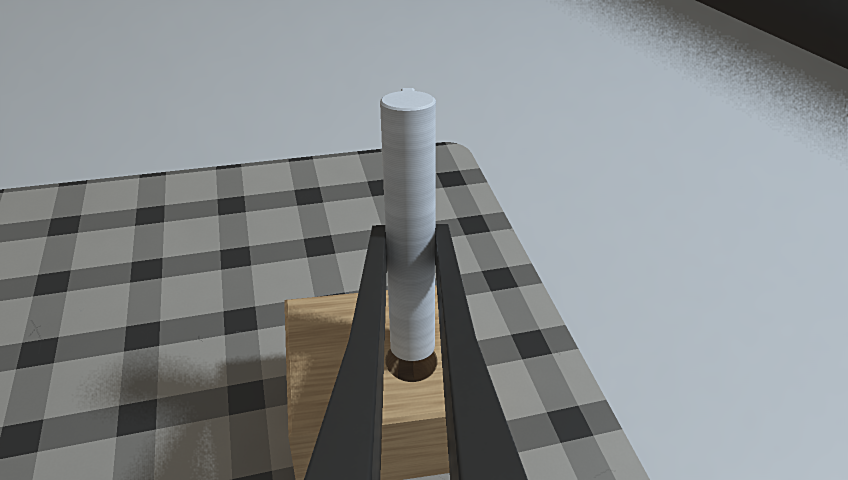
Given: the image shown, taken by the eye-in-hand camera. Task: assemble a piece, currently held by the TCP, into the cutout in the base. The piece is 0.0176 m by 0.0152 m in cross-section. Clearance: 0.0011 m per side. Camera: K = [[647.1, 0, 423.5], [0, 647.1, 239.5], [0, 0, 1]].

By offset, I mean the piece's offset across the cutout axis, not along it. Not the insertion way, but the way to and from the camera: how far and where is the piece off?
2.5 mm too far from the camera

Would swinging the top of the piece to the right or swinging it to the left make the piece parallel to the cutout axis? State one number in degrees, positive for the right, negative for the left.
+4

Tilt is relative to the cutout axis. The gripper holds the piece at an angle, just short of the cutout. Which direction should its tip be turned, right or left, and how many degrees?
Left, 4 degrees

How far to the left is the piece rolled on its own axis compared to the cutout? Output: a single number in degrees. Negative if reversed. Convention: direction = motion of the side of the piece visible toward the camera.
+9

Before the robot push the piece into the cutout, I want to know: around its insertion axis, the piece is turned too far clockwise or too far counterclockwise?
Too far clockwise

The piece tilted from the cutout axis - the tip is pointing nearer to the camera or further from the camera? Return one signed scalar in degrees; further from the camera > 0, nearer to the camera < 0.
-11

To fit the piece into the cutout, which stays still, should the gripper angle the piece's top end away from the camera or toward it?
Angle the top end 11 degrees toward the camera.
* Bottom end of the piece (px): (412, 347)
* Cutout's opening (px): (411, 360)
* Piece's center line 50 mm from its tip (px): (410, 219)
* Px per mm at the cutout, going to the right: 2.9
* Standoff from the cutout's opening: 4.2 mm
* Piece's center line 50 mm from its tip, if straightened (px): (419, 239)
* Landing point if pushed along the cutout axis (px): (412, 354)
